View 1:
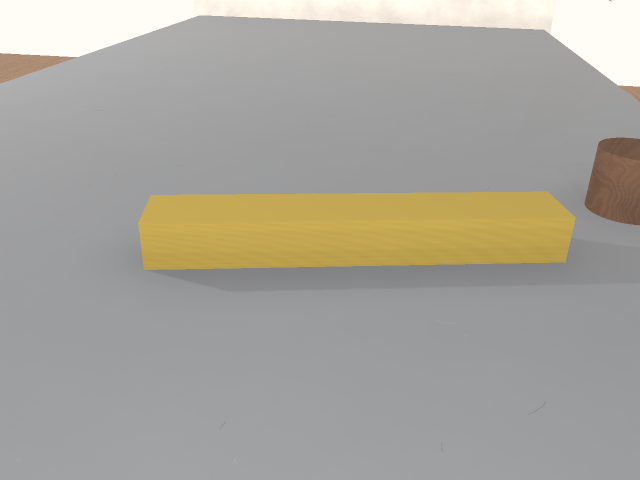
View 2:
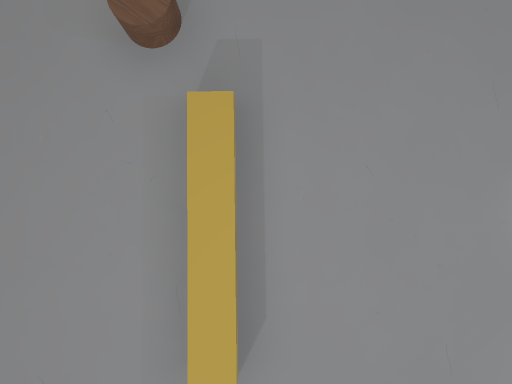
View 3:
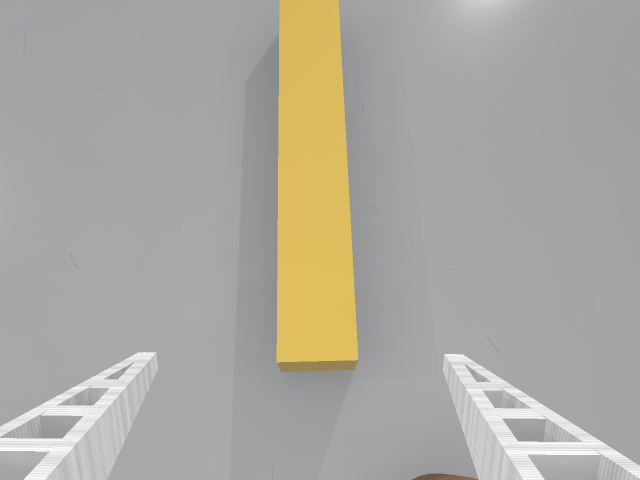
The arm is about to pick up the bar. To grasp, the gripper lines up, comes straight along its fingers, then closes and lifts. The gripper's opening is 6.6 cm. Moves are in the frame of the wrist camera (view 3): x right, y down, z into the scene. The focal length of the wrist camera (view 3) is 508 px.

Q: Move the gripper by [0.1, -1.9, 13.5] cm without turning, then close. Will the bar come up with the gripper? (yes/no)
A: yes

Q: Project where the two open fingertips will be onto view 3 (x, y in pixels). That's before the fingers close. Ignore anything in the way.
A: [247, 258] and [380, 259]

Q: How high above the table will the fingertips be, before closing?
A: 0.7 cm

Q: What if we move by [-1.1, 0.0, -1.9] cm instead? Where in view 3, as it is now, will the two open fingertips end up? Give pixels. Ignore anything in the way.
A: [69, 383] and [410, 385]

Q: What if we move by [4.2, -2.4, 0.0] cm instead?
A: [341, 255] and [628, 257]
